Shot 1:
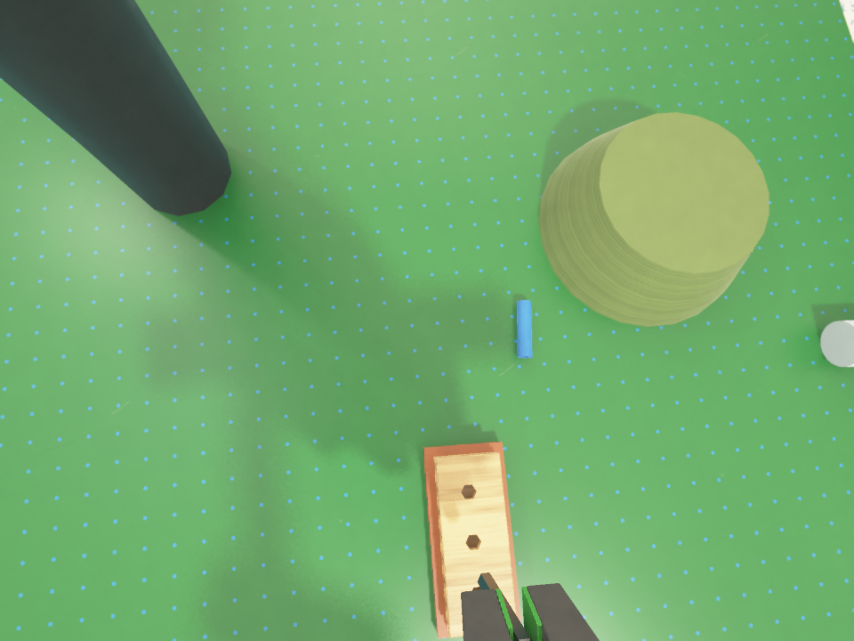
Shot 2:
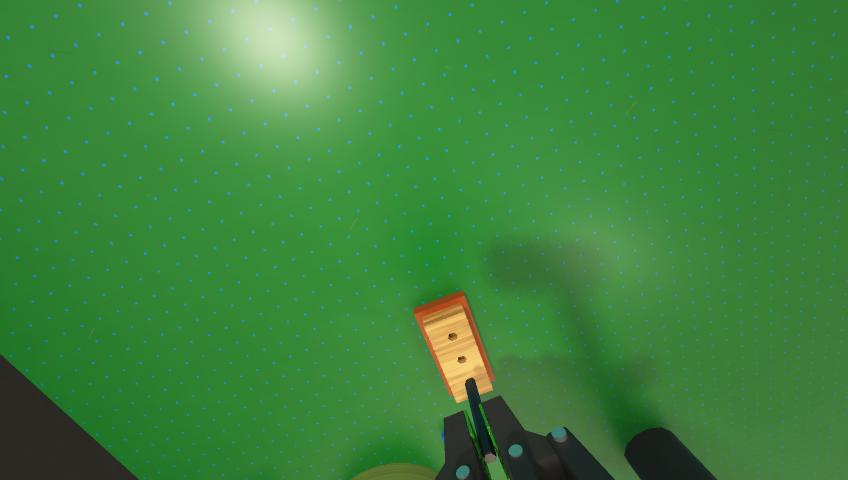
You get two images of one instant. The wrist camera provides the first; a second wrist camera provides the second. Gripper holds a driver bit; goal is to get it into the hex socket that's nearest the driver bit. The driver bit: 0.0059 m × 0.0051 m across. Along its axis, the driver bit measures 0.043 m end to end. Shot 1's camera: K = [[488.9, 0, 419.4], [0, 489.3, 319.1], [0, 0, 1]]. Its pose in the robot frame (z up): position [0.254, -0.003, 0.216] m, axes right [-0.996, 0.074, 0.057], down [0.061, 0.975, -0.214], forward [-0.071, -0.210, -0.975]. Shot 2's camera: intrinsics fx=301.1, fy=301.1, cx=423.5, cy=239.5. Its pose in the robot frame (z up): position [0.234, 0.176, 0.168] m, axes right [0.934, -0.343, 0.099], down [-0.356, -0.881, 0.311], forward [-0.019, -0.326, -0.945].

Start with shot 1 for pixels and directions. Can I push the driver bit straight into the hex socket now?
Not yet. Swing the driver bit's rear end 2° to the left and 5° toward the top of the picture, pivoting on its tip. Move the driver bit 0.0064 m toward the top of the picture. Then slide it straight in.
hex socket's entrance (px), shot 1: (473, 542)
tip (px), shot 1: (485, 580)
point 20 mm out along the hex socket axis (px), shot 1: (483, 555)
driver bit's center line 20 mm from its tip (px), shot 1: (501, 608)
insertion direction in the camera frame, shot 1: [-0.06, 0.21, 0.98]
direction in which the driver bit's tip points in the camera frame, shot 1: [-0.10, 0.13, 0.99]
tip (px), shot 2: (469, 382)
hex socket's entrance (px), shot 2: (462, 359)
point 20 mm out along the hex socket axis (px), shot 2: (469, 384)
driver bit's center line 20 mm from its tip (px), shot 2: (477, 412)
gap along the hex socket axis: 0.0249 m
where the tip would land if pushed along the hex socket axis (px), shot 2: (460, 351)
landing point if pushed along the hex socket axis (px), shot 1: (473, 560)

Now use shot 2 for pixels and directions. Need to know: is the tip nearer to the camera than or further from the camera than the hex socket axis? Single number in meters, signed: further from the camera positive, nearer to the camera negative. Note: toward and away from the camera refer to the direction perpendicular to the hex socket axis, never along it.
-0.0063

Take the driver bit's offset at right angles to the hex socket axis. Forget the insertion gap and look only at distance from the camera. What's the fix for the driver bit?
Move it away from the camera.
